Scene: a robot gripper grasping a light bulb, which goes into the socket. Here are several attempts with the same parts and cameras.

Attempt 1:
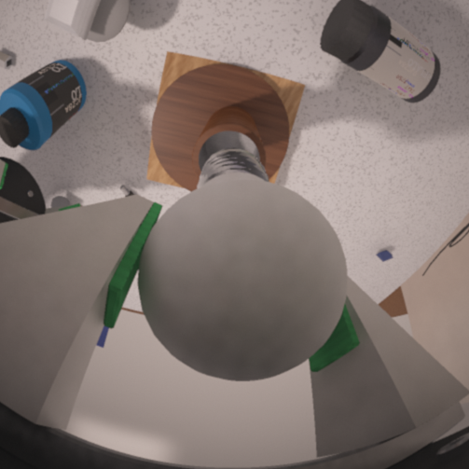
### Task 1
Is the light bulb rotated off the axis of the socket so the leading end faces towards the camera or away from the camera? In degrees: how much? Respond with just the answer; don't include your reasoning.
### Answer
1° away

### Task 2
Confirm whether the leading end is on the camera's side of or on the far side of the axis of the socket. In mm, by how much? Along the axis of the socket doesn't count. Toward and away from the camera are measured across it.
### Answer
3 mm to the far side

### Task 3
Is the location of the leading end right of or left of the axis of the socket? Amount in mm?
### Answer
2 mm right

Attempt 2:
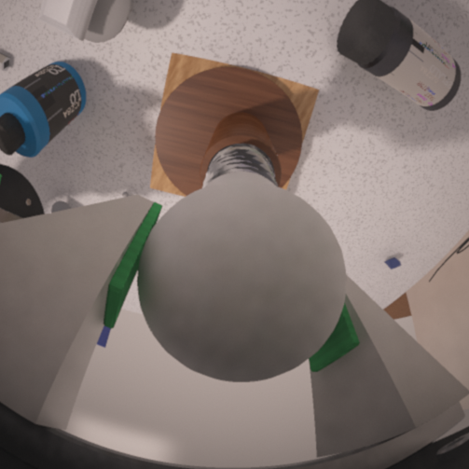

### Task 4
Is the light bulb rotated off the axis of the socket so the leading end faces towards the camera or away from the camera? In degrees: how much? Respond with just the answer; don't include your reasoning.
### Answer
0°

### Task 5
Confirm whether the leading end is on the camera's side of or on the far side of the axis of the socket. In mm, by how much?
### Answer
0 mm

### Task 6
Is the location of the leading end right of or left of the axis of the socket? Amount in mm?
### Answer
0 mm
